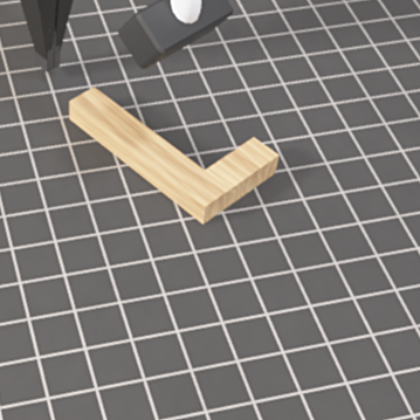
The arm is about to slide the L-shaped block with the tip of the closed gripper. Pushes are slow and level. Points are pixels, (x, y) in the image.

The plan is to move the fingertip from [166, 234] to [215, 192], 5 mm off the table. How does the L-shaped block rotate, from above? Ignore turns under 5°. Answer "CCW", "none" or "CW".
CCW
